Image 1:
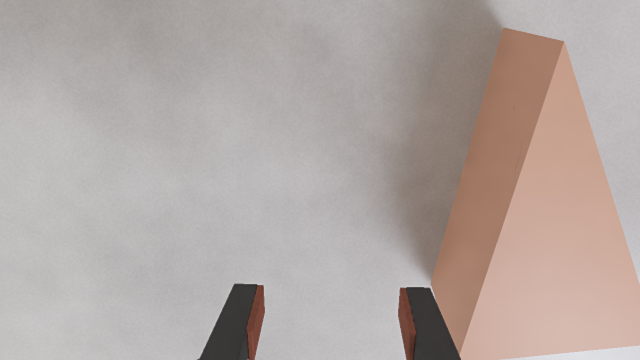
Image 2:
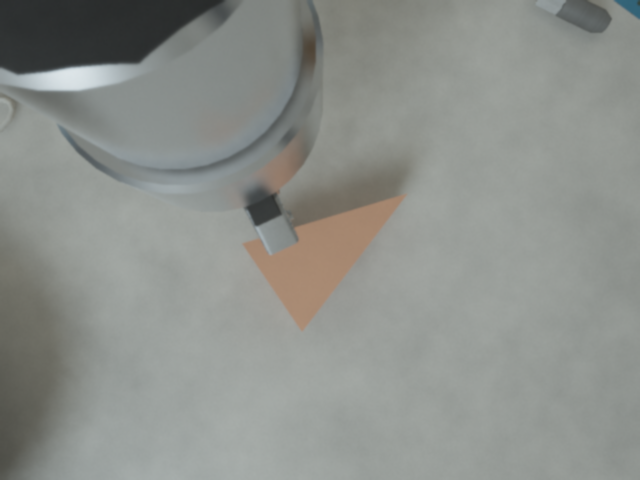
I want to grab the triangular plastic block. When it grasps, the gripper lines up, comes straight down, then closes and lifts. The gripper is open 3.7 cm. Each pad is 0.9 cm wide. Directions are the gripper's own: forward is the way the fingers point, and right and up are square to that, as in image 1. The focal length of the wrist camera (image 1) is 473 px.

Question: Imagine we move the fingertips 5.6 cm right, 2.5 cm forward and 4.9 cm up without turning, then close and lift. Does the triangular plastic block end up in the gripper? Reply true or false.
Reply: true

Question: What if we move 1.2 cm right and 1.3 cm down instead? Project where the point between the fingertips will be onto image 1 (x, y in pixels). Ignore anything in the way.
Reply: (371, 337)

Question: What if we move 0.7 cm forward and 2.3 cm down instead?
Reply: (330, 346)

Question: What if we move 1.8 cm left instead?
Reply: (268, 297)

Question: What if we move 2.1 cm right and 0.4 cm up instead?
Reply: (408, 287)

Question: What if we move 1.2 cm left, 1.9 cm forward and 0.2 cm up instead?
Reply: (293, 256)

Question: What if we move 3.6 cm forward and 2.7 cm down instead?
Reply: (331, 301)
